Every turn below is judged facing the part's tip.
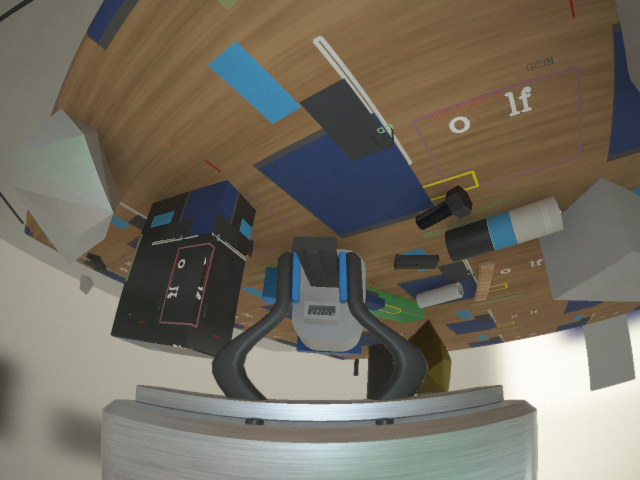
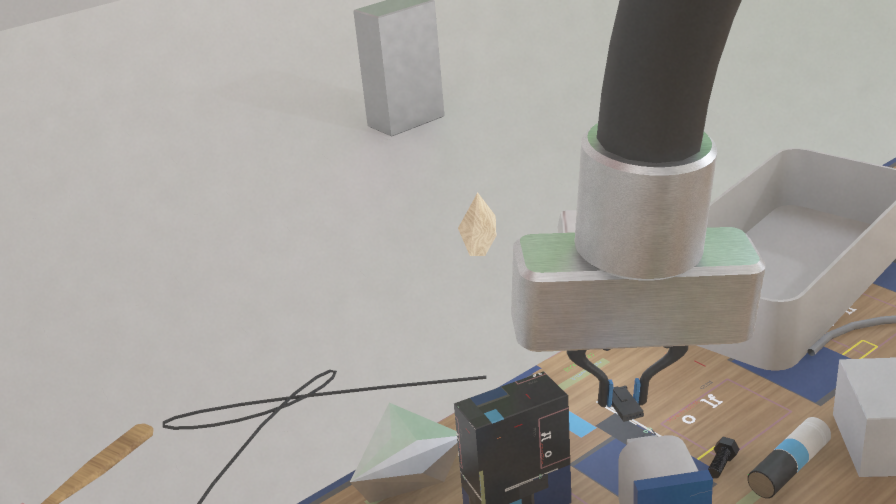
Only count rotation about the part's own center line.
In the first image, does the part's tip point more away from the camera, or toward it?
away
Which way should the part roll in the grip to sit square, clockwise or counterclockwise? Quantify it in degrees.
8° clockwise
